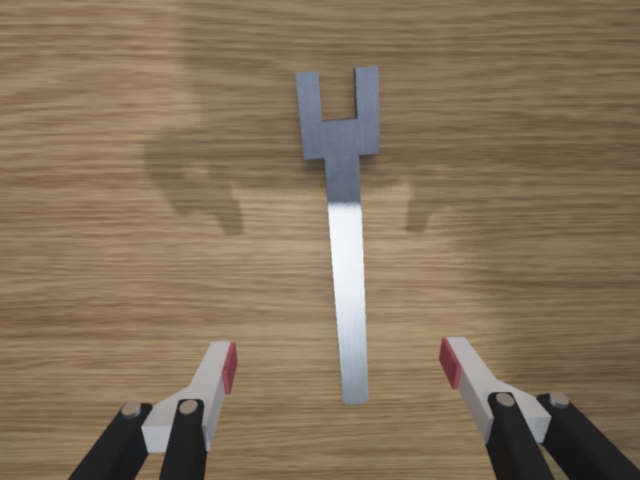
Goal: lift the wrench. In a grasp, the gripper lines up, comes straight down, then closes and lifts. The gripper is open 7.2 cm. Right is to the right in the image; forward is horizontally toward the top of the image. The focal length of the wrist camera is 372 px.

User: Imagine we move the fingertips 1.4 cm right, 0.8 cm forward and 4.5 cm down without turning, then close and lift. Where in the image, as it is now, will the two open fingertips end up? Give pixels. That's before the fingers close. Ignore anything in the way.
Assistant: [283, 271] and [440, 269]

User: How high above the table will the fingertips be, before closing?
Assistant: 1.3 cm

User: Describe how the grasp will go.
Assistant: The fingers miss it, and close on air.

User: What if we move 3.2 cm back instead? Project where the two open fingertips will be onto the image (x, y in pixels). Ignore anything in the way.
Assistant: [244, 419] and [429, 415]

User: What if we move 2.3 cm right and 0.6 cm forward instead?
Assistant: [302, 336] and [507, 332]

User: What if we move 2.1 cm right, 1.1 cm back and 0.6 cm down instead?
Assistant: [299, 363] and [487, 360]

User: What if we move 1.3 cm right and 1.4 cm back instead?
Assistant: [275, 381] and [470, 377]
